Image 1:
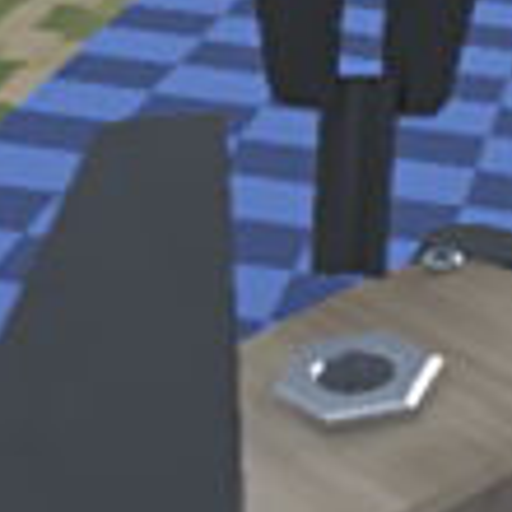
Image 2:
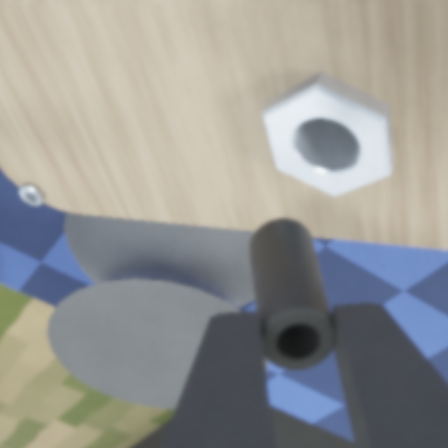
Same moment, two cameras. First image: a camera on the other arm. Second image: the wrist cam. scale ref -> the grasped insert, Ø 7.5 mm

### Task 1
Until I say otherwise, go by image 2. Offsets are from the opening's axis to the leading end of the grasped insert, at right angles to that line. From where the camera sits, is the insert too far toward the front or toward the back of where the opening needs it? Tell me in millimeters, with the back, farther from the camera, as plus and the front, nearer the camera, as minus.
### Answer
+3.8 mm
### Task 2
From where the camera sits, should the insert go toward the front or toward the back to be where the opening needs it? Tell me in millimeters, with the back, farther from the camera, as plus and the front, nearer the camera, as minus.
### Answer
-3.8 mm
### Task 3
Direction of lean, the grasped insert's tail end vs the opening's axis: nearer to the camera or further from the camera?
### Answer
Nearer
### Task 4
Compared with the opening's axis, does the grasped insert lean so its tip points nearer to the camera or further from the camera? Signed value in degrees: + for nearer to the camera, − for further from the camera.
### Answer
-28
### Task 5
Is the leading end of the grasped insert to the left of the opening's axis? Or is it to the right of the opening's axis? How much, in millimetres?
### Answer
0.5 mm left
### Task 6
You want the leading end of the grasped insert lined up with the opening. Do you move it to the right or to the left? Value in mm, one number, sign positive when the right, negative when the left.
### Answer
0.5
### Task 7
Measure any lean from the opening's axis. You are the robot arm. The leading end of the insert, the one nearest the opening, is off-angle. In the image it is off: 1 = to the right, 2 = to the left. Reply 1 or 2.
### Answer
2
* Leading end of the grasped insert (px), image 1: (347,276)
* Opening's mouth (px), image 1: (356,371)
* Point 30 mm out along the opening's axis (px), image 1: (323,96)
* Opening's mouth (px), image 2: (326,146)
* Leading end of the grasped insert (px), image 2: (281,247)
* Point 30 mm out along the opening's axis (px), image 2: (242,354)
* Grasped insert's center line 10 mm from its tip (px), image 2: (289,294)
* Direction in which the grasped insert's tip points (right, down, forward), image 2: [-0.03, -0.66, 0.75]
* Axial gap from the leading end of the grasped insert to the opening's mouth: 12.9 mm
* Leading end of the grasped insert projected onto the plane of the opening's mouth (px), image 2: (313,166)
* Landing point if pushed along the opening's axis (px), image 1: (361,391)
